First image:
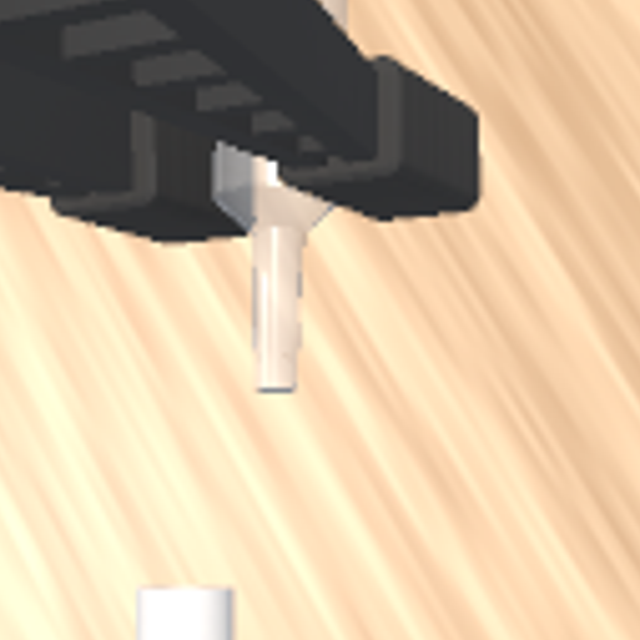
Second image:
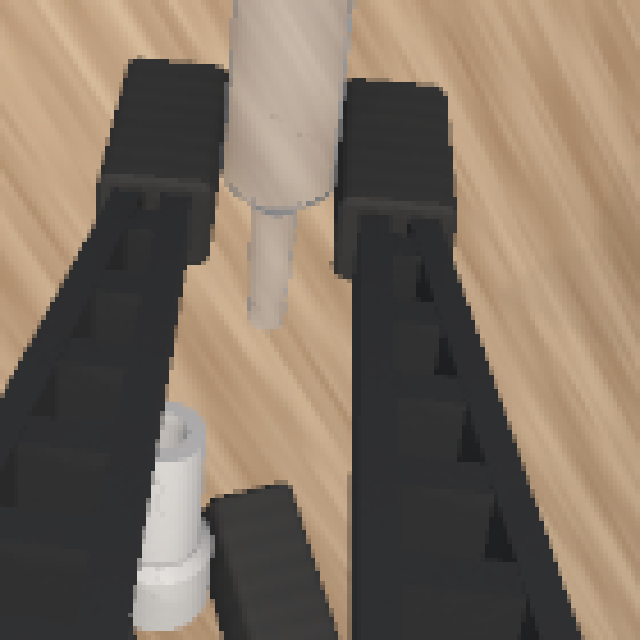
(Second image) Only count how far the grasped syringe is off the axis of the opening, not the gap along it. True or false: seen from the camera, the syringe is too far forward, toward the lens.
True
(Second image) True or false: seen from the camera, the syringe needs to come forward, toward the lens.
False
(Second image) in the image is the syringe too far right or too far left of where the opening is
too far right
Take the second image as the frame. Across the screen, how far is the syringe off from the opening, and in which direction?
9 mm to the right
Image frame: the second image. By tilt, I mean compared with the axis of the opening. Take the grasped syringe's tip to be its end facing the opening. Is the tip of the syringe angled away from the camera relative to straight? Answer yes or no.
no
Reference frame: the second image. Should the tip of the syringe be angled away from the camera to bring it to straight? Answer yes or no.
yes
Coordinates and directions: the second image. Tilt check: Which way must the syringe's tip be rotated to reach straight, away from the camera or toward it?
The tip must be rotated 3° away from the camera.
